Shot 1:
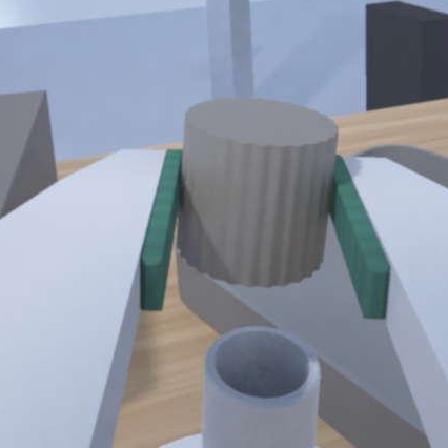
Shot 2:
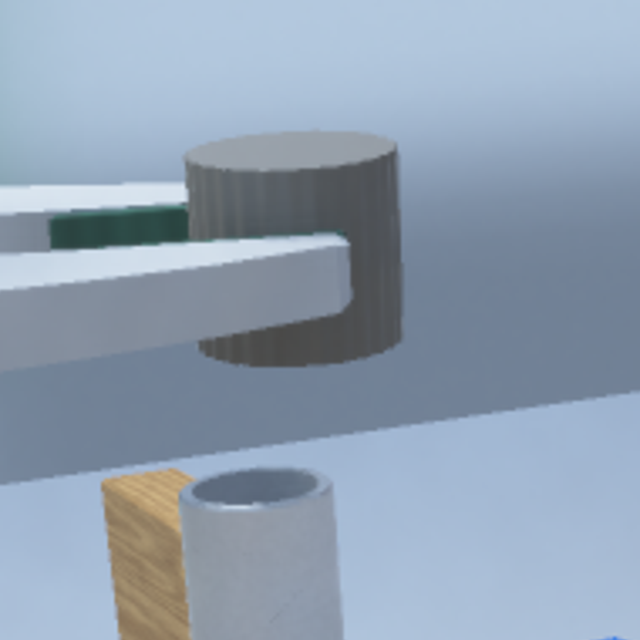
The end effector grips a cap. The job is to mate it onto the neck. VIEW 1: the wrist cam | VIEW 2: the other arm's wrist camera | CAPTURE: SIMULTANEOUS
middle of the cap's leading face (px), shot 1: (249, 246)
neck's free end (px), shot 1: (261, 362)
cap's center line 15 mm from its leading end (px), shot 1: (260, 128)
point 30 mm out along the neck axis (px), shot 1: (273, 120)
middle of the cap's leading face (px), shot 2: (300, 339)
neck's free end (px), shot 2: (255, 486)
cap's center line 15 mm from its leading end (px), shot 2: (291, 163)
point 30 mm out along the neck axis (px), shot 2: (226, 136)
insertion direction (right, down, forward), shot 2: [0.07, 0.92, 0.38]
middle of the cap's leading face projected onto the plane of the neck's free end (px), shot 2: (310, 477)
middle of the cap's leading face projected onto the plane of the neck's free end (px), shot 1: (245, 334)

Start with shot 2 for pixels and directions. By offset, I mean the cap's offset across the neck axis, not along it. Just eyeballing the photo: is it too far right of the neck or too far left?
It's too far right.

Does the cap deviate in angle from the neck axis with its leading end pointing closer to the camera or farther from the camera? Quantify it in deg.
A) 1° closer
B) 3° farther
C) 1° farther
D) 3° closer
B

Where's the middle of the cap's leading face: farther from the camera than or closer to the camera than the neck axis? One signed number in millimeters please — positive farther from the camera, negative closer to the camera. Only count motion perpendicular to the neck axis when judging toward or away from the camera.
2

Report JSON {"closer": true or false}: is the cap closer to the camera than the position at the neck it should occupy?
{"closer": false}

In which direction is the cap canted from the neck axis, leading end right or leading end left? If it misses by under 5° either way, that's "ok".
ok
